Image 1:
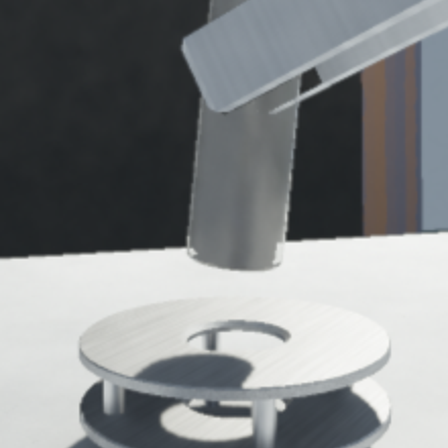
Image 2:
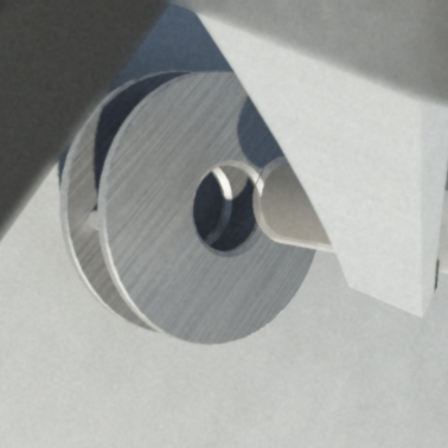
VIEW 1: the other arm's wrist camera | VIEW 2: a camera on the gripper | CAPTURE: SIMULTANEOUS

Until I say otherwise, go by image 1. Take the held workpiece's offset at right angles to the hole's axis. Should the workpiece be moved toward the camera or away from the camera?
away from the camera

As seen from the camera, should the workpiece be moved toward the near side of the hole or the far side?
far

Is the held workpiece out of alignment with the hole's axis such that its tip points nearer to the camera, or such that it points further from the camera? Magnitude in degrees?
Nearer, 1 degree

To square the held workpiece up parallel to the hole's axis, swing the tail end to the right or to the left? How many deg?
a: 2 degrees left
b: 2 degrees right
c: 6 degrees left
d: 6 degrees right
c

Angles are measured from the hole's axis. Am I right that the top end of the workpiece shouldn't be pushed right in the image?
Yes
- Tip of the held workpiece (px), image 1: (233, 261)
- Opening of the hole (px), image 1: (235, 335)
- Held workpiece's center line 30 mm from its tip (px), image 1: (246, 130)
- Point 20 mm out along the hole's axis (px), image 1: (234, 249)
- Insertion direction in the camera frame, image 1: [0.01, 1.00, 0.03]
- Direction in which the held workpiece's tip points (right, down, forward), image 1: [-0.10, 1.00, 0.02]
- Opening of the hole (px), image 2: (232, 209)
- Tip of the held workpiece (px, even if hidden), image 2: (286, 199)
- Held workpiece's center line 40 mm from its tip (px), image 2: (407, 214)
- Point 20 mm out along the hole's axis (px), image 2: (288, 217)
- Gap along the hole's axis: 18.2 mm
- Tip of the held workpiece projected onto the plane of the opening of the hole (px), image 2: (236, 193)
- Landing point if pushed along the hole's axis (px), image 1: (234, 341)
